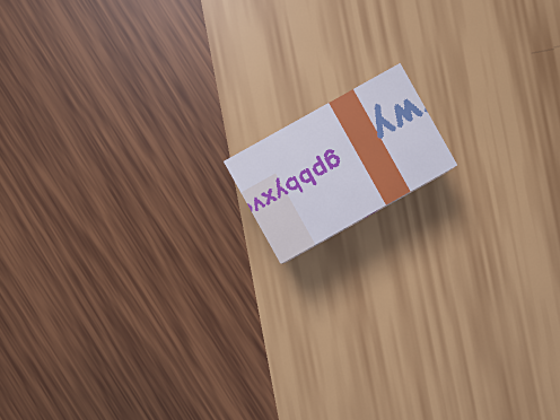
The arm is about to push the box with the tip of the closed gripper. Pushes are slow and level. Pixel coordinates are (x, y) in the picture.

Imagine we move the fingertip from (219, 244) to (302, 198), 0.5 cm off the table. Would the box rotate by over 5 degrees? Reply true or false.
false
